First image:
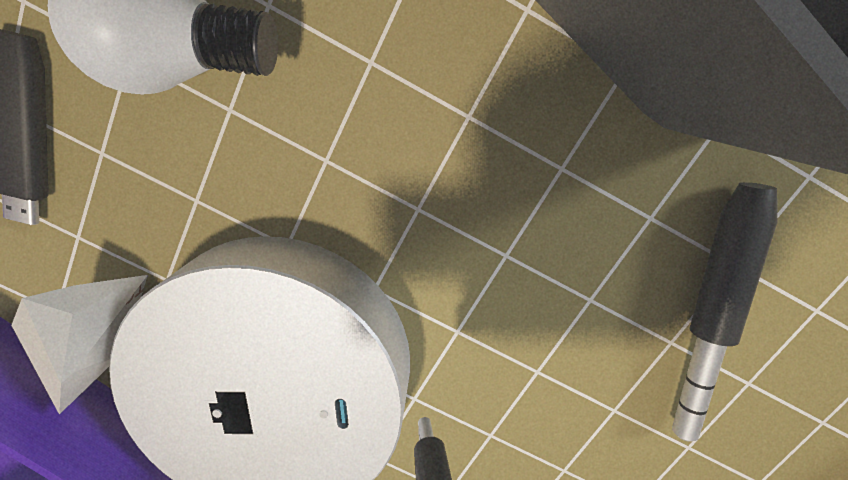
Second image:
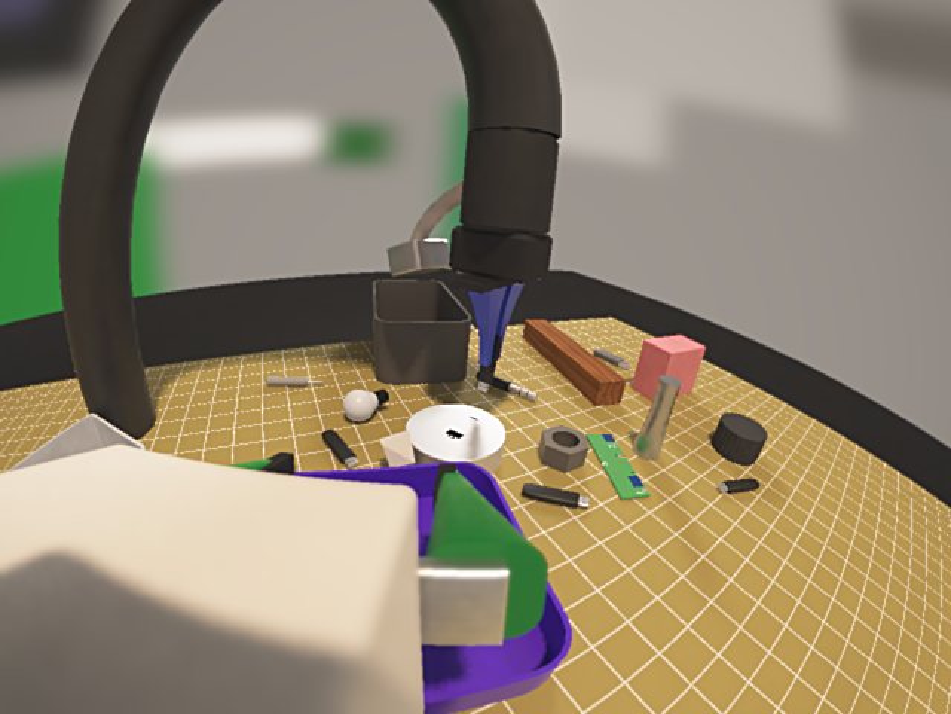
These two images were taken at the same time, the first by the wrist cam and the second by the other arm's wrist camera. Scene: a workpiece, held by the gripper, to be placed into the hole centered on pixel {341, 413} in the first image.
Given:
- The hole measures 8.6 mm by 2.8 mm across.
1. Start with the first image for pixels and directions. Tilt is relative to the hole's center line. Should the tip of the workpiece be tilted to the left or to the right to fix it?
The tip should be tilted to the right.
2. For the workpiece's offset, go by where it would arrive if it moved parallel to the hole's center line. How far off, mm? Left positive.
-18 mm
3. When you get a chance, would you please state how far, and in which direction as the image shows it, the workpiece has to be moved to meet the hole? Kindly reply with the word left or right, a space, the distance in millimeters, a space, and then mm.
left 18 mm
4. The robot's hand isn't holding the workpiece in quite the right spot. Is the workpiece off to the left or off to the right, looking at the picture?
It's off to the right.
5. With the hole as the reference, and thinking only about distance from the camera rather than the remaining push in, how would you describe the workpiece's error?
Closer to the camera than the target
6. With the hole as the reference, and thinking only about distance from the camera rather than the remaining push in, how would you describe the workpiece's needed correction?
Further from the camera
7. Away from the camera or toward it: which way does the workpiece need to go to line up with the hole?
away
